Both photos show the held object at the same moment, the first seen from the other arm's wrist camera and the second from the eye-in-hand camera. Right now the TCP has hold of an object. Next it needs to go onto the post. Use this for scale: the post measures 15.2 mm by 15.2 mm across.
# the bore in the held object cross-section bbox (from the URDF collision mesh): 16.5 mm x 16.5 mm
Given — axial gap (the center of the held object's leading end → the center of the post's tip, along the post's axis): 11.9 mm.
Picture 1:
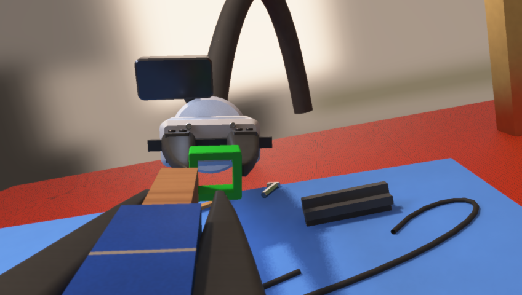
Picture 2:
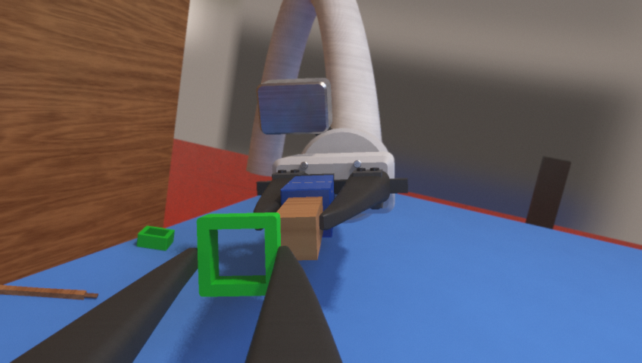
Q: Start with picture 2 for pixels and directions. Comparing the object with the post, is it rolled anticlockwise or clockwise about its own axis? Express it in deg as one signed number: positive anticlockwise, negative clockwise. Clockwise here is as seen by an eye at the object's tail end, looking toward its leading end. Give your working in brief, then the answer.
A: Across its leading end, its midline runs from (243,213) to (245,286)
Matched to the post, that would run from (242,213) to (245,286)
So it's rolled about 1° clockwise
Answer: -1
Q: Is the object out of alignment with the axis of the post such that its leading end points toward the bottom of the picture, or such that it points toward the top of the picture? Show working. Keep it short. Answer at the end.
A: Leading end at (244,250)
10 mm back along its center line: (238,256)
If it were straight, that would be at (236,258)
The difference has a component of 2.3 px toward the top of the picture
At about 3.27 px/mm, that's 2.3 / 3.27 = 0.7 mm
Its tail end leans asin(0.7 / 10) = 4° that way, so its leading end points toward the bottom of the picture
Answer: Down
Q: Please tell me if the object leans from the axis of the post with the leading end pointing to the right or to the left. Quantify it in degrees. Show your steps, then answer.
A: Leading end at (244,250)
10 mm back along its center line: (238,256)
If it were straight, that would be at (236,258)
The difference has a component of 1.1 px to the right
At about 3.31 px/mm, that's 1.1 / 3.31 = 0.3 mm
Its tail end leans asin(0.3 / 10) = 2° that way, so its leading end points to the left
Answer: 2° left
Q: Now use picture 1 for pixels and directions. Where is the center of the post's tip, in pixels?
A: (180,185)
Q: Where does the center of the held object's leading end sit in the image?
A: (215,177)
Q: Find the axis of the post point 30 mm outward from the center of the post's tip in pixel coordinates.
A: (185,165)
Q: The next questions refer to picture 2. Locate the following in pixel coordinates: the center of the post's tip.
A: (294,238)
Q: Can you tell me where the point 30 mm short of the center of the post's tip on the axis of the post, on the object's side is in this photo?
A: (283,263)
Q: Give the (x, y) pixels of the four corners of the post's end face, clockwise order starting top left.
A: (271,217), (315,216), (317,259), (273,260)
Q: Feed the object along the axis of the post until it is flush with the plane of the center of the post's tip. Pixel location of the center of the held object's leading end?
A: (251,241)
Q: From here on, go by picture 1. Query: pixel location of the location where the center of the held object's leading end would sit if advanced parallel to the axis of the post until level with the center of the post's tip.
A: (215,185)
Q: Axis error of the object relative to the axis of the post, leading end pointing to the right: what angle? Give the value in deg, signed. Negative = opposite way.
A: 3
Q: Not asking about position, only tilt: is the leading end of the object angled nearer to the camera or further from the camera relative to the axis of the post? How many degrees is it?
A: 4° further
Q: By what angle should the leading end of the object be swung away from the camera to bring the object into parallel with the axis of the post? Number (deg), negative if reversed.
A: -4
